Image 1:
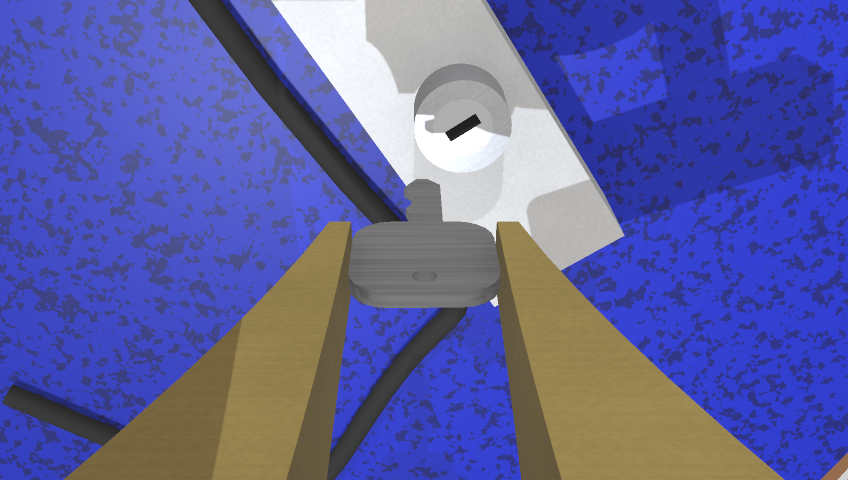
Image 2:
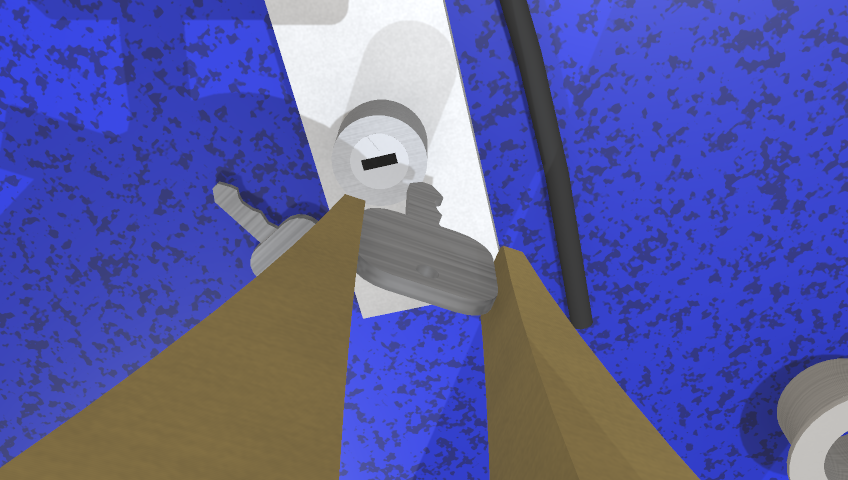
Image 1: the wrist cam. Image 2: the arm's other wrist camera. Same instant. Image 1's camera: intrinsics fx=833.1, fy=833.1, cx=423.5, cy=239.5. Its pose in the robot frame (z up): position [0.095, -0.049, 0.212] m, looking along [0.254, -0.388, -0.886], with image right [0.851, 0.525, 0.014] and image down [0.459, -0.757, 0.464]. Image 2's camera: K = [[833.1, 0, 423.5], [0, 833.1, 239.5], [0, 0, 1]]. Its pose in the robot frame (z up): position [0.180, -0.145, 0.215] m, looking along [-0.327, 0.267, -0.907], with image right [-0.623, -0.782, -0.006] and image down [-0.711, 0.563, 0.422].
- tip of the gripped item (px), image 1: (421,183)
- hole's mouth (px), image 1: (463,127)
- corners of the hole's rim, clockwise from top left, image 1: (444,132), (475,113), (481,122), (450,141)
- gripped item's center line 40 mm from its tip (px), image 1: (424,283)
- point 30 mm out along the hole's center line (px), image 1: (471,182)
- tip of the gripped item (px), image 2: (425,187)
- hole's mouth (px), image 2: (379,161)
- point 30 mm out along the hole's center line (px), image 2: (370,214)
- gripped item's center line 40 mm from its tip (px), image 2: (424,278)
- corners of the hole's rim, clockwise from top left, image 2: (360,160), (395,152), (398,163), (363,170)
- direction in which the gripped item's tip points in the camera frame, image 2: [0.01, -0.42, 0.91]
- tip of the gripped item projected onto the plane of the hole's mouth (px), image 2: (425,156)
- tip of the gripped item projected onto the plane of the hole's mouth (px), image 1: (420,148)
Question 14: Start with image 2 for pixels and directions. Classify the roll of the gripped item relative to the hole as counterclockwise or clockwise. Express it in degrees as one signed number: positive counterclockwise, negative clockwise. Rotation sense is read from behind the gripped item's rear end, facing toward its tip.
-33
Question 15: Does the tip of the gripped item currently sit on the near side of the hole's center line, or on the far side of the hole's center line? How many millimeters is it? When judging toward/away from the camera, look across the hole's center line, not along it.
near side, 2.3 mm
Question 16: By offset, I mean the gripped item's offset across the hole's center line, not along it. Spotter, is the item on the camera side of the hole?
Yes
